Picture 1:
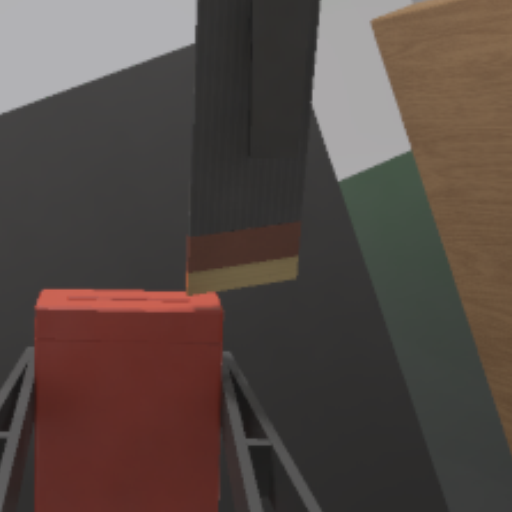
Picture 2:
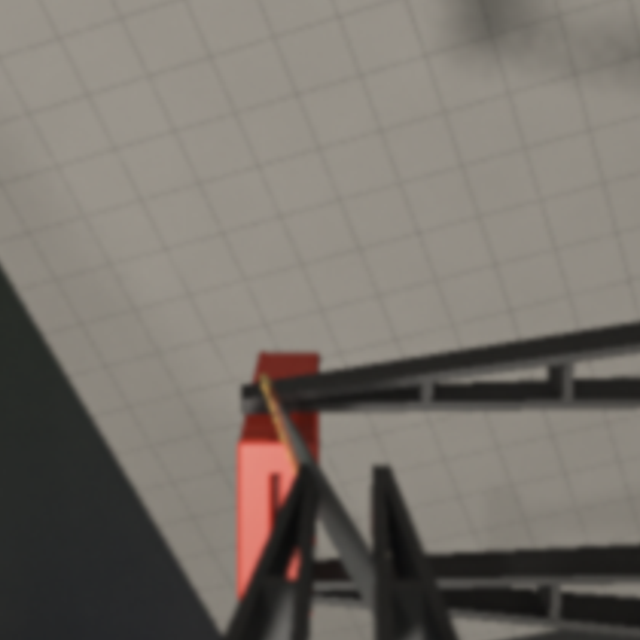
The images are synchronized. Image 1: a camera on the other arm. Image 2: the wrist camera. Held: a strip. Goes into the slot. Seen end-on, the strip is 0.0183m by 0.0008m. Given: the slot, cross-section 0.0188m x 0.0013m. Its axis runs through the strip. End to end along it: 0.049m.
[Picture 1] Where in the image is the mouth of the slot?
(129, 299)
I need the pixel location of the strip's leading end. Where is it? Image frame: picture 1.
(241, 286)
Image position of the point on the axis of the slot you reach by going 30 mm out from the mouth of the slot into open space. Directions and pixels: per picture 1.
(132, 107)
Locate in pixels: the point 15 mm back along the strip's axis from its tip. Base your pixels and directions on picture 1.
(247, 198)
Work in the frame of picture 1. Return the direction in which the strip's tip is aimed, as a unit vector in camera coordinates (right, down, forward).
[0.01, 0.93, 0.38]
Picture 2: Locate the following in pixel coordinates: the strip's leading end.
(281, 430)
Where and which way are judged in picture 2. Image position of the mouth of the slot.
(275, 532)
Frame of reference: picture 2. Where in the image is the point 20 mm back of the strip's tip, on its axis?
(318, 494)
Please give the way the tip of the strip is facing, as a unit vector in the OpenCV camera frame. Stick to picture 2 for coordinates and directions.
[-0.25, -0.21, 0.95]
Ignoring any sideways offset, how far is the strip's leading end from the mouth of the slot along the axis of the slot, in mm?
2.7 mm
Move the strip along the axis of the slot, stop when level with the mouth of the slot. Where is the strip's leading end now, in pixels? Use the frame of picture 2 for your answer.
(283, 422)
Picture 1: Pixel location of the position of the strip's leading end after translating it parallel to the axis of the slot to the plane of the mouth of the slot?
(241, 303)
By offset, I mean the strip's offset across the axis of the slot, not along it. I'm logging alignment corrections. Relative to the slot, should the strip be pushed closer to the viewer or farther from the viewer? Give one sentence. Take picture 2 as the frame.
It should be pushed farther from the viewer.
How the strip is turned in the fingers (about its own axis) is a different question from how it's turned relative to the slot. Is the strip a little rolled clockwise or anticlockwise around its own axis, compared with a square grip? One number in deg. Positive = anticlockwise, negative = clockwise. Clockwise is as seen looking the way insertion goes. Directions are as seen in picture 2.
19
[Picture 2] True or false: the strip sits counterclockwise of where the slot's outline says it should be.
True.
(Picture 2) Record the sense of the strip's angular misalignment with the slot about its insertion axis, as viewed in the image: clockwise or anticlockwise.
anticlockwise
